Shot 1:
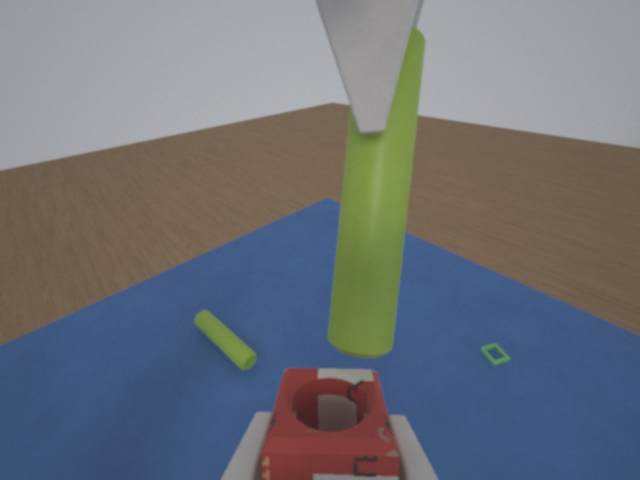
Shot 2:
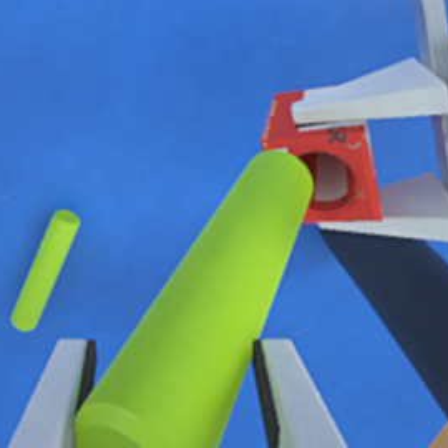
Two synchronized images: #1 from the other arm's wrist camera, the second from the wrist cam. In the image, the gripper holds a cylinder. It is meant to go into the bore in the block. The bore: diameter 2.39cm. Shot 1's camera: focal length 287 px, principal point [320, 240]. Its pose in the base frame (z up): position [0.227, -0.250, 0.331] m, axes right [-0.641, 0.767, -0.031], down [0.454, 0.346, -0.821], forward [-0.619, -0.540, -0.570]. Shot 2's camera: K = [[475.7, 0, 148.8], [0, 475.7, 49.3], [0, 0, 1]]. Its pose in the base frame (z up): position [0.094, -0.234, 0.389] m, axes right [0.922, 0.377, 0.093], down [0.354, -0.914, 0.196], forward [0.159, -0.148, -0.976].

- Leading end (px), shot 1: [359, 346]
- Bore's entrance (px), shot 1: [329, 396]
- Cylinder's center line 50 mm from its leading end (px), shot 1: [374, 198]
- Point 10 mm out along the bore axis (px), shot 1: [329, 366]
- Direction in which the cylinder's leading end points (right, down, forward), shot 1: [-0.10, 0.99, 0.04]
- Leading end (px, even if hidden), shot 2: [279, 178]
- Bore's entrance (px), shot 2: [319, 184]
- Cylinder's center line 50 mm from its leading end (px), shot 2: [231, 270]
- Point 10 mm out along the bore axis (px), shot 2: [318, 200]
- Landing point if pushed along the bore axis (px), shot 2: [283, 161]
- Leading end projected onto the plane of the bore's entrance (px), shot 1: [358, 376]
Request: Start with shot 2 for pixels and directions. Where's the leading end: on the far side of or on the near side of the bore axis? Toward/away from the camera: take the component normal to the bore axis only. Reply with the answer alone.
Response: Near side
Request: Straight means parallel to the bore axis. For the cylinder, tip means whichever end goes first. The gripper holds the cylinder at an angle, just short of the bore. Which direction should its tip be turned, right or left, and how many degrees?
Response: Left, 8 degrees
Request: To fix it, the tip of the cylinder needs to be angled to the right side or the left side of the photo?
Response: It needs to be angled to the left side.
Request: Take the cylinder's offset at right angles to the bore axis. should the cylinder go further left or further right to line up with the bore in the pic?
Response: further right
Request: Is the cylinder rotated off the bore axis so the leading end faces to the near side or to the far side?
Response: Far side
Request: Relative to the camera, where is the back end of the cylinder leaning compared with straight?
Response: Toward the camera
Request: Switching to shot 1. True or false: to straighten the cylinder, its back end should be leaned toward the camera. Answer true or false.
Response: true
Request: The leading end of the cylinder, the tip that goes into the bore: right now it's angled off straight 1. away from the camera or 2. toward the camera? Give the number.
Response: 2
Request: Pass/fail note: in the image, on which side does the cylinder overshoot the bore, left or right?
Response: Right
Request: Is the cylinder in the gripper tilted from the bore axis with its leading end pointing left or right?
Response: Left
